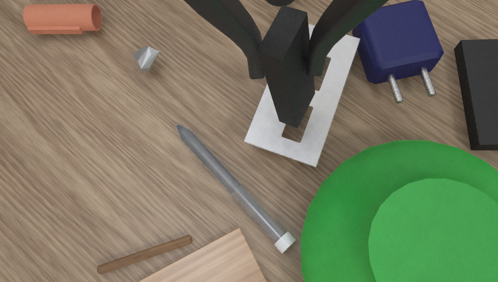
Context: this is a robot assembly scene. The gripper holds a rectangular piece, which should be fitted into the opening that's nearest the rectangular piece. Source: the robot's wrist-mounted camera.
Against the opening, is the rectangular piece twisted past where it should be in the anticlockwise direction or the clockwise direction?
clockwise
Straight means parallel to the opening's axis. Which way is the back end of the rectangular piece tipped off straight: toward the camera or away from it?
The back end is tipped away from the camera.
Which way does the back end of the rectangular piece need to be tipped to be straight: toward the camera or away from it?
The back end needs to be tipped toward the camera.
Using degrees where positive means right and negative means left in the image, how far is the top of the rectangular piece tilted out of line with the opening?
-8°
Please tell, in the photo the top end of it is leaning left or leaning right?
left
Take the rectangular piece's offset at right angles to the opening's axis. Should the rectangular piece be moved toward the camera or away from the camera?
toward the camera
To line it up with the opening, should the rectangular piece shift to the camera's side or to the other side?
the camera's side
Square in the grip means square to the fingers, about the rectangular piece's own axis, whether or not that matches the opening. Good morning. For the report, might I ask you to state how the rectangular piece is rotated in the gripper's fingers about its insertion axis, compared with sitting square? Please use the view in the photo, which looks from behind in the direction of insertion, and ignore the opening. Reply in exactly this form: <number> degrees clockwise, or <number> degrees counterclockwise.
28 degrees clockwise
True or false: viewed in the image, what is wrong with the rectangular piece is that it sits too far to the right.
False
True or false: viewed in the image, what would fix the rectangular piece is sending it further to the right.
True
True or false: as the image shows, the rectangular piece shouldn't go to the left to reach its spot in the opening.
True
